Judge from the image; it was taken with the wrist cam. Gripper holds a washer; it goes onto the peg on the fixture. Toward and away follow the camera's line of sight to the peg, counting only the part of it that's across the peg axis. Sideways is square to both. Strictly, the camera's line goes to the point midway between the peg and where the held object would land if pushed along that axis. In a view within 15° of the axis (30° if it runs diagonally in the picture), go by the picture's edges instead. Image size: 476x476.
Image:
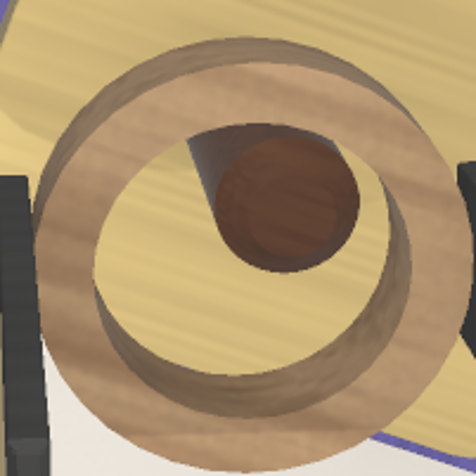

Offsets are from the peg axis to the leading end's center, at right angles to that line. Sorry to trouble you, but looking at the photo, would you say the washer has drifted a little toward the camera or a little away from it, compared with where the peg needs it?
toward

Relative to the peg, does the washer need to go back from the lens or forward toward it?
Back from the lens, 2.7 mm.

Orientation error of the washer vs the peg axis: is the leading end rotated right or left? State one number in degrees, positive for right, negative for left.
0.0

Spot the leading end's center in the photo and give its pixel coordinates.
(238, 236)

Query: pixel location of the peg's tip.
(292, 216)

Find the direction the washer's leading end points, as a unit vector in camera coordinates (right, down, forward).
[0.01, -0.24, 0.97]

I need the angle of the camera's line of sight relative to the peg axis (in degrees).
23.8

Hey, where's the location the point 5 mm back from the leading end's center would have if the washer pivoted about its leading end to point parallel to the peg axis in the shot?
(250, 268)

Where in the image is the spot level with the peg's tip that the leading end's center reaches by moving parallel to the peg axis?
(225, 203)

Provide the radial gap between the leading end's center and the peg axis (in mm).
4.6
